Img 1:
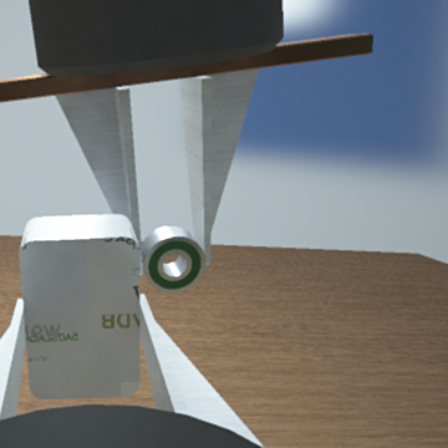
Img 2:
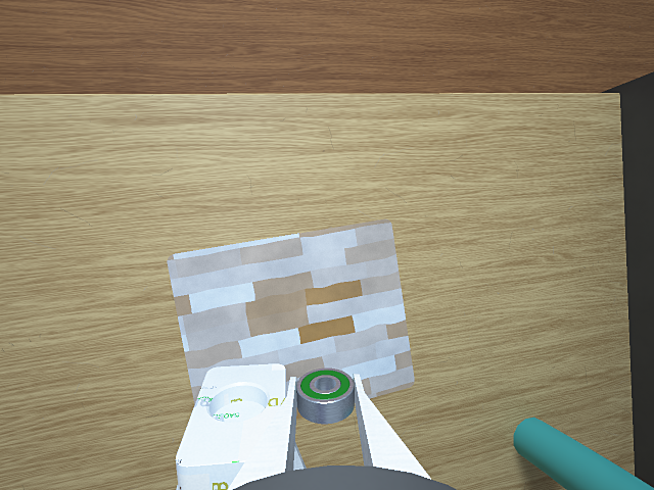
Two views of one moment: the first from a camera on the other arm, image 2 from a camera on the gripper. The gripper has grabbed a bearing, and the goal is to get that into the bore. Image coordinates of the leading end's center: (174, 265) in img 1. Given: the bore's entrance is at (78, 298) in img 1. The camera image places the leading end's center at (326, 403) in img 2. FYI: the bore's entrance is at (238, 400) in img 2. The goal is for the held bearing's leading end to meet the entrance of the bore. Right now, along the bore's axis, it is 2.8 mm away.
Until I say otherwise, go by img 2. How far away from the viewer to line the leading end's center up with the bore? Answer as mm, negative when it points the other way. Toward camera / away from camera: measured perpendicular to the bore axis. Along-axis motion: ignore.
10

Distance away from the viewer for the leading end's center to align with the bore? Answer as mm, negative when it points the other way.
10

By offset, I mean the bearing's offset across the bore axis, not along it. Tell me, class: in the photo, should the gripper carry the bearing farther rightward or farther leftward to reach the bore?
It should carry it farther leftward.

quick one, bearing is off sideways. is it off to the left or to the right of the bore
to the right

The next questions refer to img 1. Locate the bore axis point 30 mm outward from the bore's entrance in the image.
(76, 254)

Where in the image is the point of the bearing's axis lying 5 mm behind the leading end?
(170, 258)

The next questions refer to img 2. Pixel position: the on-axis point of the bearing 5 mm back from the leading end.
(325, 391)

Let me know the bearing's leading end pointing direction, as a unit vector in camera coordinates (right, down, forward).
[0.03, 0.97, 0.22]

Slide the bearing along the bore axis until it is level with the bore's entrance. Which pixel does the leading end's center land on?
(325, 410)

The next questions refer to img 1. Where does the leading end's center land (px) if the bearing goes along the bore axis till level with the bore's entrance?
(176, 269)

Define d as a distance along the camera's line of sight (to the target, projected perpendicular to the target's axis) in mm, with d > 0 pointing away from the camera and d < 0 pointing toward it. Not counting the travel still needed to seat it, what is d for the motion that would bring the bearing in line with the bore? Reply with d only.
2
